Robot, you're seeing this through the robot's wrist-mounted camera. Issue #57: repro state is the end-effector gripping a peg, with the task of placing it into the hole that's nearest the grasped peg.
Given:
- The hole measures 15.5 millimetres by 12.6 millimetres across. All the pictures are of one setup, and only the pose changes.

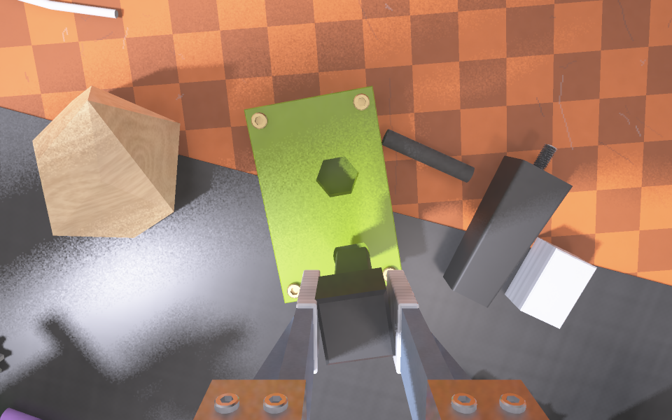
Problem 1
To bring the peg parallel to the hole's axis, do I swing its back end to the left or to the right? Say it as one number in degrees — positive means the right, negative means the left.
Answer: 1
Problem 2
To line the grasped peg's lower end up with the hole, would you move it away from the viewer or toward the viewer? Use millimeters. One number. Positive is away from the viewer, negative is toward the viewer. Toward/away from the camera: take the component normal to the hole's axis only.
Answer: 2
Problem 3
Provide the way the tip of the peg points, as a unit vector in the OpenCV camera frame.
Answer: [0.02, -0.19, 0.98]
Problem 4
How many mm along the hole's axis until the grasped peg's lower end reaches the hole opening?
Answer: 11 mm

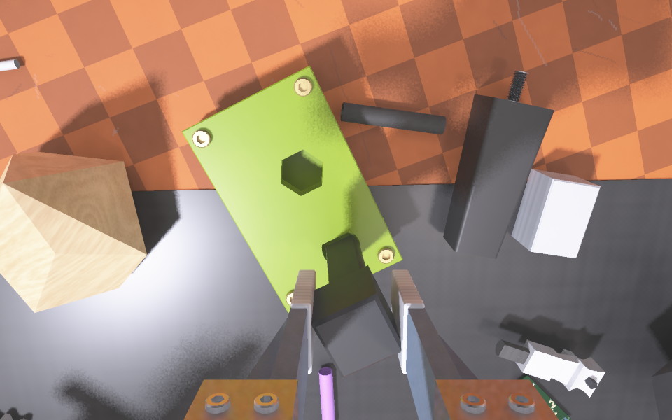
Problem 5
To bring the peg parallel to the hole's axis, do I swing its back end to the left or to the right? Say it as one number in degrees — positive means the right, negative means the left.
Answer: 0
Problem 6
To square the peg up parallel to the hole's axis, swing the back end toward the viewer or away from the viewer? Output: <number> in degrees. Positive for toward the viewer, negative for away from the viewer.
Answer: 0
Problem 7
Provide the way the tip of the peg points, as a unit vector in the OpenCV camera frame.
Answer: [-0.05, -0.29, 0.96]
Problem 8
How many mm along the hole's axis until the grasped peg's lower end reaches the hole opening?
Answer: 0 mm

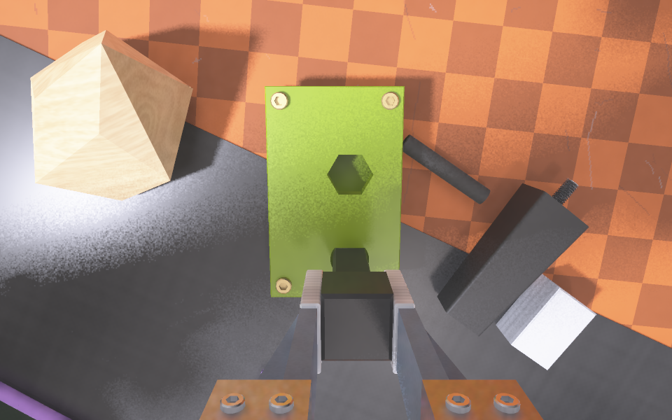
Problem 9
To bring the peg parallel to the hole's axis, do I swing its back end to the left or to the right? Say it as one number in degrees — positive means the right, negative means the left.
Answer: 0
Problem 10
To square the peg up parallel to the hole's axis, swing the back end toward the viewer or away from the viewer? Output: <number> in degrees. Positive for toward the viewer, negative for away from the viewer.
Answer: 0
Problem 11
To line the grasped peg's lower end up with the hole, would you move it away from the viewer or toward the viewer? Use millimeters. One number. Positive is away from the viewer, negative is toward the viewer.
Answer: 1
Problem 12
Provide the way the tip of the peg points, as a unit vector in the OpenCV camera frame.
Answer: [0.00, -0.19, 0.98]
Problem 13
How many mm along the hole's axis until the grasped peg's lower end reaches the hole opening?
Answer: 0 mm

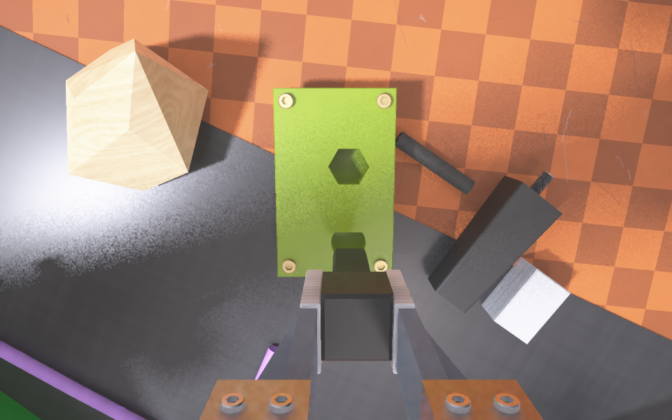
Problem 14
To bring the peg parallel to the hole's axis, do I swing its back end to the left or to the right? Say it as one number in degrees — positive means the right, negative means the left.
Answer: 0
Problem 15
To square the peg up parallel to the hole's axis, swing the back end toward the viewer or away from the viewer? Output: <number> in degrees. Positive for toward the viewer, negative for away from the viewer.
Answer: 0
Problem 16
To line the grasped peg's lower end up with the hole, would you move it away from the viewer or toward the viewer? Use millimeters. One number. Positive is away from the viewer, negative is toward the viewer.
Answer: 0
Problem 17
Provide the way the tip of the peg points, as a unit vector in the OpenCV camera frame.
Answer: [0.00, -0.19, 0.98]
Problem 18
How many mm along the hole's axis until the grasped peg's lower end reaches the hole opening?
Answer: 23 mm

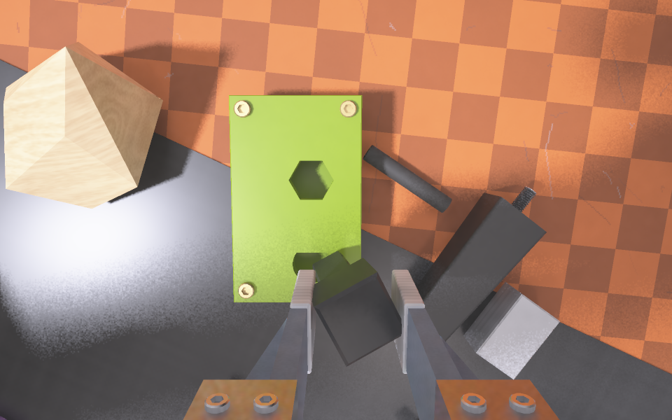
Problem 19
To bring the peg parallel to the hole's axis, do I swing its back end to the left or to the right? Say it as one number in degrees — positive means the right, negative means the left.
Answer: -9
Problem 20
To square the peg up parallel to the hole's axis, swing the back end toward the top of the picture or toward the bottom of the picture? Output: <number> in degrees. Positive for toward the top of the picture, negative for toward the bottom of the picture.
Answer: 0
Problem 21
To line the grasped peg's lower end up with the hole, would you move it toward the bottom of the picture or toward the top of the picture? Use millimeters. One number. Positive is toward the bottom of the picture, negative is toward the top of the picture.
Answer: 0
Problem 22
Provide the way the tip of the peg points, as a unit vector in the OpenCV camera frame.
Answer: [-0.15, -0.11, 0.98]
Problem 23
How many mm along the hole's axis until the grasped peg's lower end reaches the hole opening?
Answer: Unclear from nearly end-on: roughly 0 to 5 mm. A look from the side would help.
